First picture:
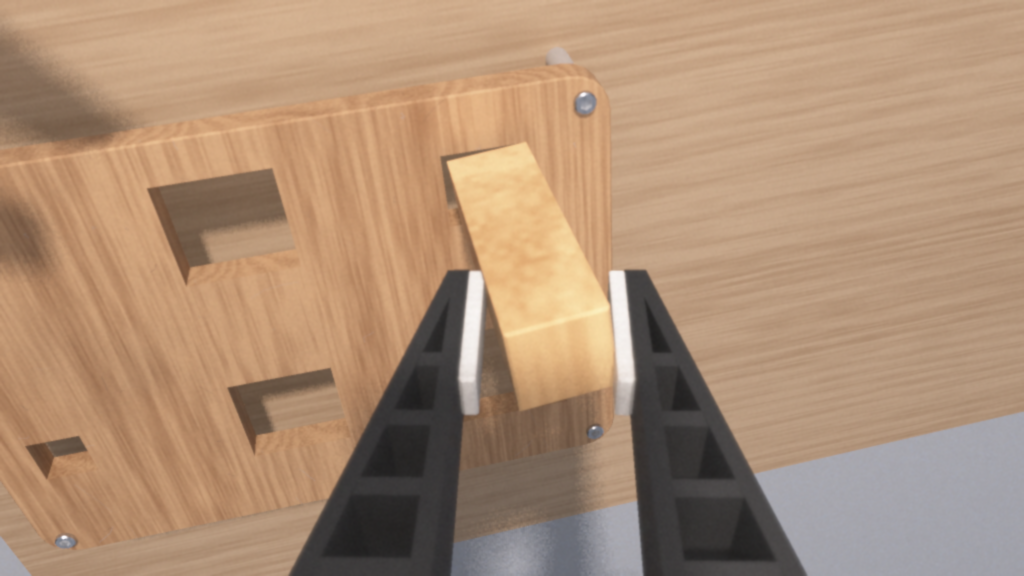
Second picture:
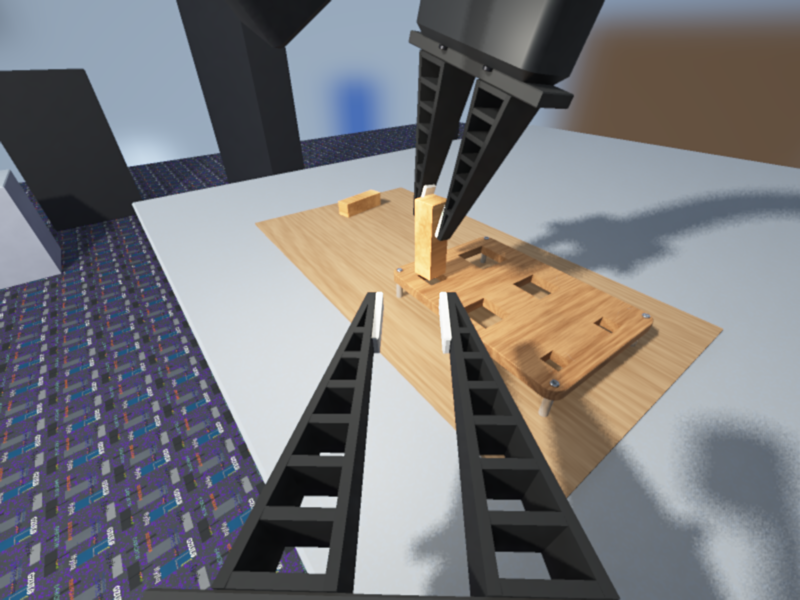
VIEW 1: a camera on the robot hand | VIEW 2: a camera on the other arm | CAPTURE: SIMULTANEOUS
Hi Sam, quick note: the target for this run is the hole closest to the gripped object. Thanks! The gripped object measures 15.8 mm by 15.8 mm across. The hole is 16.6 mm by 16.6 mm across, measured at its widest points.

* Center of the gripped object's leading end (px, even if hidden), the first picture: [493, 185]
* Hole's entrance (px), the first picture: [485, 185]
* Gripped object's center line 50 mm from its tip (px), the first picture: [556, 342]
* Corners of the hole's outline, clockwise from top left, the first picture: [440, 156], [522, 142], [528, 213], [450, 226]
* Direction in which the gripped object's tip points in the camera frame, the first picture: [-0.22, -0.57, 0.79]
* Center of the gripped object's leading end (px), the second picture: [430, 272]
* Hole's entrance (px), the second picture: [432, 277]
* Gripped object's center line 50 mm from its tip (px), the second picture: [432, 206]
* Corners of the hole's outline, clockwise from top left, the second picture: [417, 275], [434, 268], [448, 278], [431, 285]
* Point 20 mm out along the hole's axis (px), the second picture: [434, 252]
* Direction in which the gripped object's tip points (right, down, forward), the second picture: [0.02, 0.81, 0.58]
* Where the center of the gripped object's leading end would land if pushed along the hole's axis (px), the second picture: [429, 277]
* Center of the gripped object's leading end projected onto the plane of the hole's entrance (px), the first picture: [489, 176]
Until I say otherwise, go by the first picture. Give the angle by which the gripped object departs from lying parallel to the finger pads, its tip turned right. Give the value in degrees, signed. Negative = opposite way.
-14.0
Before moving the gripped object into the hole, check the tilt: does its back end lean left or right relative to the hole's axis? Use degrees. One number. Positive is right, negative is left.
1.1
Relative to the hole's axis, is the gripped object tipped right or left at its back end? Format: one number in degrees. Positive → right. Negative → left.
1.1
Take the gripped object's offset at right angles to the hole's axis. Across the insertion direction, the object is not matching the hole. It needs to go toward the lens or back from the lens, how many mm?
Back from the lens, 1.8 mm.
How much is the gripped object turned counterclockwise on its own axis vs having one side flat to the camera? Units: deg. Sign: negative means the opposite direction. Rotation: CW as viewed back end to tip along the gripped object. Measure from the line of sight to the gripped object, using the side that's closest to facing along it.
-9.0
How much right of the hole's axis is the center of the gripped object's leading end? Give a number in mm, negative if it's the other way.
1.4
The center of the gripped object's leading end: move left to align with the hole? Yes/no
Yes
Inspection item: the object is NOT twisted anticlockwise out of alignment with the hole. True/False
False
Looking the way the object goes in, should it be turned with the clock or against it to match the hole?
With it
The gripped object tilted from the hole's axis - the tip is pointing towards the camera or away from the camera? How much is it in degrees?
Away, 0.3°
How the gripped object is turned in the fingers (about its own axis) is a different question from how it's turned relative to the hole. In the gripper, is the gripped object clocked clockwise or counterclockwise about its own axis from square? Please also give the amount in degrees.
Counterclockwise, 8.0°
